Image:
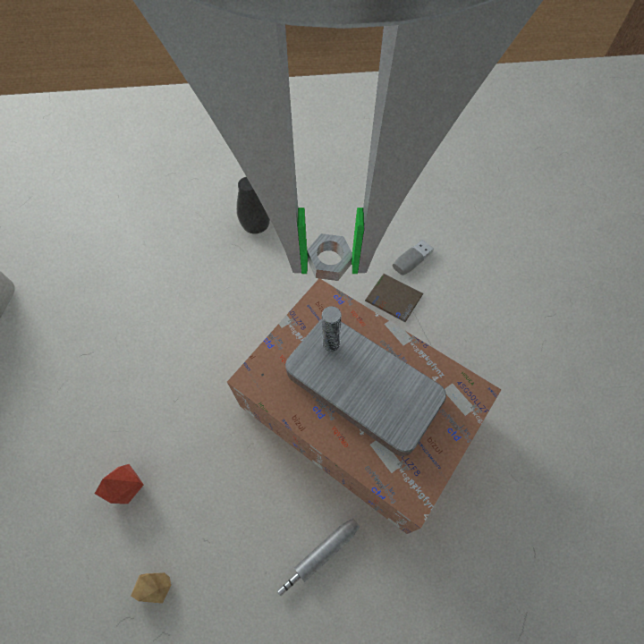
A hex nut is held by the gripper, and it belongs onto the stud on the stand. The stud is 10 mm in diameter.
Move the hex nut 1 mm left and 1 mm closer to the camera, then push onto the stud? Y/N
No. That move goes the wrong way. Swing the hex nut's upper end 4 deg left and 10 deg farther from the camera, pivoting on its lower end. Move the hex nut 1 mm right and 1 mm closer to the camera. Then slide it straight on.
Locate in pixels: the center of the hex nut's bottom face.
(328, 262)
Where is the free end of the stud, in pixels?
(331, 314)
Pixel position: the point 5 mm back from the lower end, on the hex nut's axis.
(329, 256)
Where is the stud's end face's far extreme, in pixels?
(331, 306)
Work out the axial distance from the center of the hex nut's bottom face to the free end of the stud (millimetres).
42 mm
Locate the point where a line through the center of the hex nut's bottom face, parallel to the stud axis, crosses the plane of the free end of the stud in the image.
(328, 312)
